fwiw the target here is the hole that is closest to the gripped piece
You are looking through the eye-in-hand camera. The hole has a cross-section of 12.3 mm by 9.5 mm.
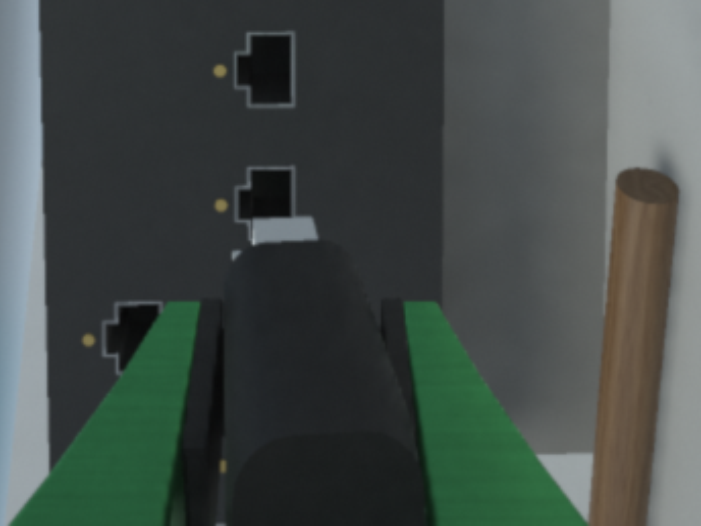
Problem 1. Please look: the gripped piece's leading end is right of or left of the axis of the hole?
right
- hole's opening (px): (270, 69)
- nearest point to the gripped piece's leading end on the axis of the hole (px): (266, 265)
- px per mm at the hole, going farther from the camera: 5.7
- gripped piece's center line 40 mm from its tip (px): (316, 486)
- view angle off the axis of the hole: 20 degrees
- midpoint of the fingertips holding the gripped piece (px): (302, 349)
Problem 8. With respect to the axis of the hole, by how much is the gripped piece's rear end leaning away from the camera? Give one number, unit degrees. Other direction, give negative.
-9
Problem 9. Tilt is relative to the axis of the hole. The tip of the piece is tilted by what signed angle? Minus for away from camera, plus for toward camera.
-9°
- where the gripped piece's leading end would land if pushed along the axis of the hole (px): (280, 73)
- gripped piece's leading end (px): (282, 271)
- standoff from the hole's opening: 0.0622 m
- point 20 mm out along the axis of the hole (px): (269, 115)
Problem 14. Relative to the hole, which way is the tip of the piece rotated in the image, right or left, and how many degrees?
Left, 3 degrees
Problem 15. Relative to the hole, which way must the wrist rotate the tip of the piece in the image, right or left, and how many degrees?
Right, 3 degrees
